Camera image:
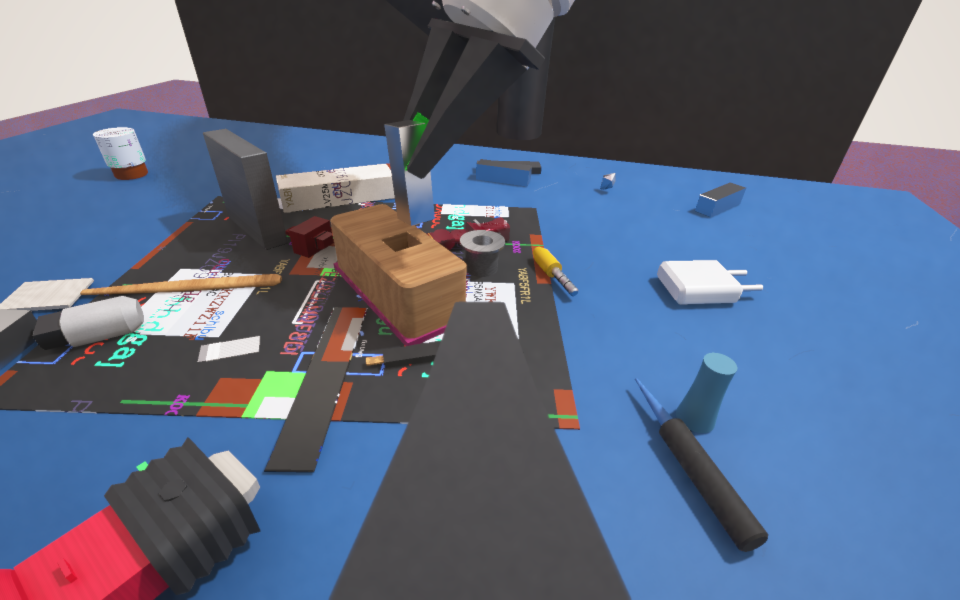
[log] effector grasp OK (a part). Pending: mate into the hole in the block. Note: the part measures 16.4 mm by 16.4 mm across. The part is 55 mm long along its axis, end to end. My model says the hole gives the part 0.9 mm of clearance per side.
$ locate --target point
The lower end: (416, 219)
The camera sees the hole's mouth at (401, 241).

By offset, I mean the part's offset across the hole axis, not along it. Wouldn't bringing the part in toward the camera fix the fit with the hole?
Yes
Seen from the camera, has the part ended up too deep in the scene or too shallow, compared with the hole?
Too deep
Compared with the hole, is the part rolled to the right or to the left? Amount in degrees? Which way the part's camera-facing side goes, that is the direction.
1 deg right
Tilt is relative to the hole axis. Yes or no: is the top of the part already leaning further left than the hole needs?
yes
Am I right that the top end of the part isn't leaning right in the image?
Yes
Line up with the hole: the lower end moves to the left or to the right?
Left
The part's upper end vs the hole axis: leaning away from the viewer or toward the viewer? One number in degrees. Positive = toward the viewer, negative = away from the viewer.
-6
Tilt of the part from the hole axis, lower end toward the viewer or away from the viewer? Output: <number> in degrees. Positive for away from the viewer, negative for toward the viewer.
-6
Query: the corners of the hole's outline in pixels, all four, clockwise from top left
(380, 239), (407, 231), (422, 243), (395, 251)
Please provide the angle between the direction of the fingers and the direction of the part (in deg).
37
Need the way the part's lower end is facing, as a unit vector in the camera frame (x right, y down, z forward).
[0.04, 0.86, 0.51]
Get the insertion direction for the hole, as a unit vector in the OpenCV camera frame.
[-0.03, 0.81, 0.58]
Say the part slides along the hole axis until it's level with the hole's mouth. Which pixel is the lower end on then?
(417, 237)
